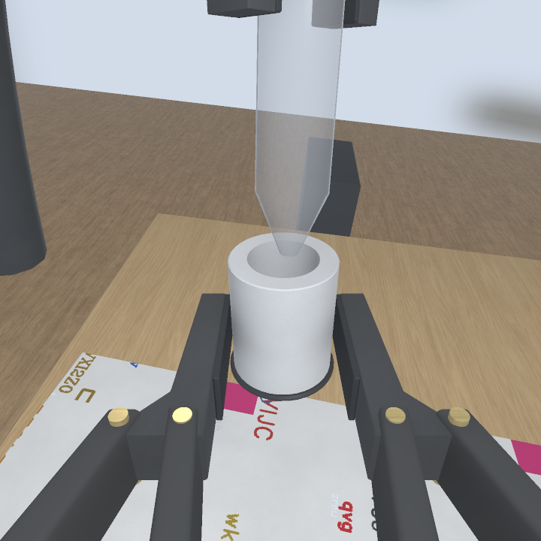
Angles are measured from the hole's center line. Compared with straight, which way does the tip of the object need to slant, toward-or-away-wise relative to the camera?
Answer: Away from the camera
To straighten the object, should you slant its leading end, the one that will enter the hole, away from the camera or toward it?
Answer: away
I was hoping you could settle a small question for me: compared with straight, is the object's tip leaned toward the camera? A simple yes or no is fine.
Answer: Yes
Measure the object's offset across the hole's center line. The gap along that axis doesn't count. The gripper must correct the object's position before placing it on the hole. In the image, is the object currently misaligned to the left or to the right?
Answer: To the right
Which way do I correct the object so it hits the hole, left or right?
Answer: left
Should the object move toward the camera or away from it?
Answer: toward
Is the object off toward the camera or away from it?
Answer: away
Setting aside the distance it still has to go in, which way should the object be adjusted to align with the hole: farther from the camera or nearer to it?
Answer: Nearer
